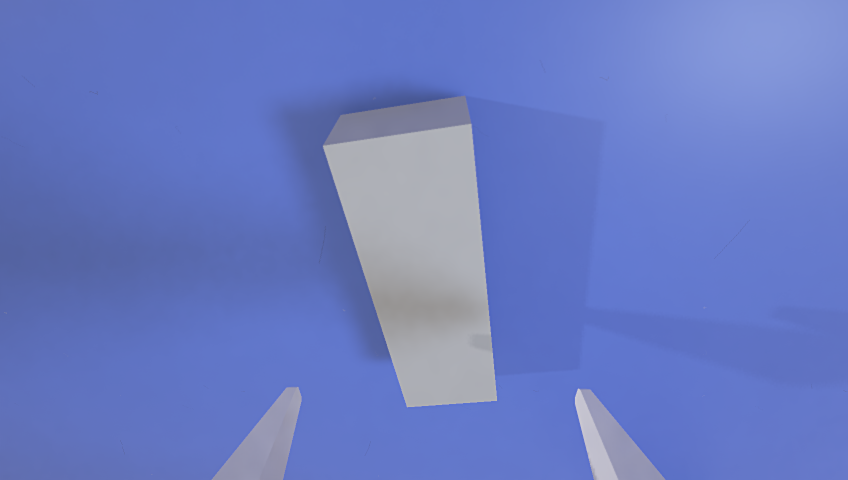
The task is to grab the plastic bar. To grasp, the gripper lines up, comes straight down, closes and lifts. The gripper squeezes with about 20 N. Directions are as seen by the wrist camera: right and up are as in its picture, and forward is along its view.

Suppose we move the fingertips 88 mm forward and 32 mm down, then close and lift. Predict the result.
The fingers miss it, and close on air.
